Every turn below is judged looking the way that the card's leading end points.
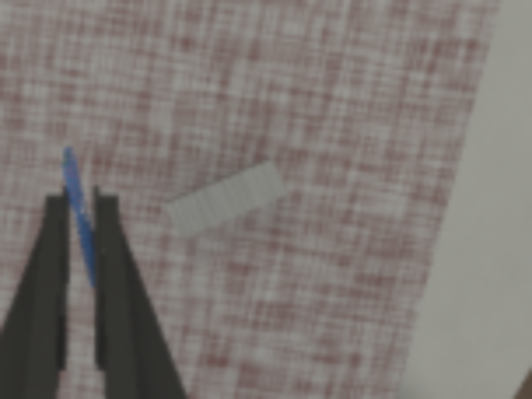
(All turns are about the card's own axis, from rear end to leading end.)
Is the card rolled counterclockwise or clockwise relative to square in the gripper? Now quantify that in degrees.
counterclockwise, 13°
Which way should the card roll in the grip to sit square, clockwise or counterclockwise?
clockwise
